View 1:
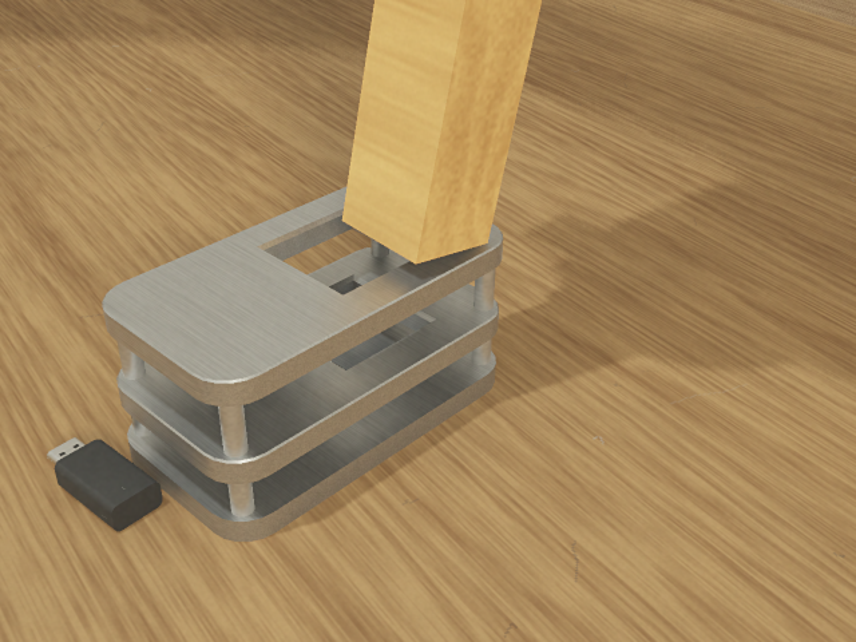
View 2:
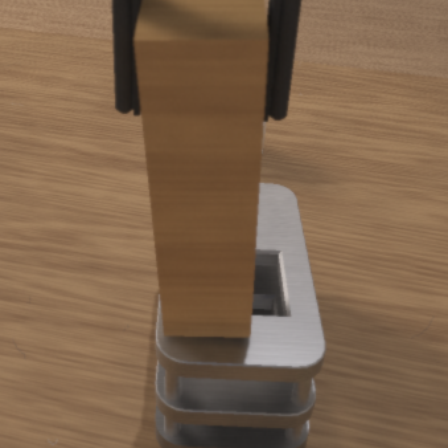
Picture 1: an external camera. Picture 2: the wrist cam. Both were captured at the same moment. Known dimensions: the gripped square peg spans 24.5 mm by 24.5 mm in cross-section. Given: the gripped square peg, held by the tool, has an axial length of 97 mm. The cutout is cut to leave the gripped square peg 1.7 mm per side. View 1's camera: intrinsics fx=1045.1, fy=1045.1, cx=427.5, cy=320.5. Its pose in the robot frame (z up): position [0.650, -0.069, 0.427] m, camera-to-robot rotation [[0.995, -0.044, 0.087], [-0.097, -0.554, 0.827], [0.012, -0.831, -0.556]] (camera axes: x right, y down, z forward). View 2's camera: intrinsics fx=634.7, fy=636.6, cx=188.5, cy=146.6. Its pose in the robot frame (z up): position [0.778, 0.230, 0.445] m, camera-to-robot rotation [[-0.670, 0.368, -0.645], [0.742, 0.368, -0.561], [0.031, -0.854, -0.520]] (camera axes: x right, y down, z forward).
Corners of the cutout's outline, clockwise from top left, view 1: (262, 246), (351, 207), (431, 246), (343, 291)
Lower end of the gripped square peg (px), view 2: (207, 300)
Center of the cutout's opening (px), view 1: (347, 246)
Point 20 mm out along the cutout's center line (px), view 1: (344, 168)
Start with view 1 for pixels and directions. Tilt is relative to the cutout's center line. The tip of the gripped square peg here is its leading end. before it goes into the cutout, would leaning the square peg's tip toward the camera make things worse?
yes
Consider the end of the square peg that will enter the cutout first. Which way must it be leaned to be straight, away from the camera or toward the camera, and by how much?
Away from the camera, 5°
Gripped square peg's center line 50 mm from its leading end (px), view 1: (455, 18)
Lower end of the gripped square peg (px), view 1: (415, 231)
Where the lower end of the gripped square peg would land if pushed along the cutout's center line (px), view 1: (415, 243)
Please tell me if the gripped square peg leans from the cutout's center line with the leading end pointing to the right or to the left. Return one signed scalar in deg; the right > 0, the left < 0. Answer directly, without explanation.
-10
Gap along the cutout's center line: 3.0 mm
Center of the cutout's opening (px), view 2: (238, 279)
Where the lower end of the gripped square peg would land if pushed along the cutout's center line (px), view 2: (207, 307)
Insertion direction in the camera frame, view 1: [-0.01, 0.83, 0.56]
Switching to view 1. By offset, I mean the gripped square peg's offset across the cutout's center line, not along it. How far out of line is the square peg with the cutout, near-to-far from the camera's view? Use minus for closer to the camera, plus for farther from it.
+1.4 mm
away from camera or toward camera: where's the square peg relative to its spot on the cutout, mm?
away from camera, 1.4 mm
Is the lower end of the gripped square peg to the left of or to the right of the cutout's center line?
Right
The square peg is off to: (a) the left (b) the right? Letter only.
b
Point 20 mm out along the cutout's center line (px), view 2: (243, 229)
